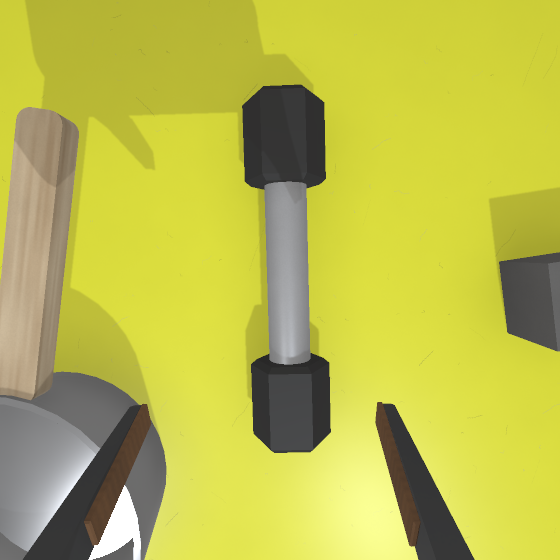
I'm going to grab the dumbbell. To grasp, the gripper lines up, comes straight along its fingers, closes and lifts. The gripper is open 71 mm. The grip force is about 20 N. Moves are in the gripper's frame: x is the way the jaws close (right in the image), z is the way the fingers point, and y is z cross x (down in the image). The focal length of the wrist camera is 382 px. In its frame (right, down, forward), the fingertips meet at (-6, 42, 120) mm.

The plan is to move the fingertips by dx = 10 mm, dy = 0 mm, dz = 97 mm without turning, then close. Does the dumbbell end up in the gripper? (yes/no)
no

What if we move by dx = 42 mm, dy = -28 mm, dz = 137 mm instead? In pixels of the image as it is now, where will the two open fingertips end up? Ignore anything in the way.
(284, 214) and (401, 211)

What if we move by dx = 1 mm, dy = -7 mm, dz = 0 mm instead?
(147, 395) and (379, 393)

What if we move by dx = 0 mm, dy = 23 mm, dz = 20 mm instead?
(176, 420) and (360, 419)
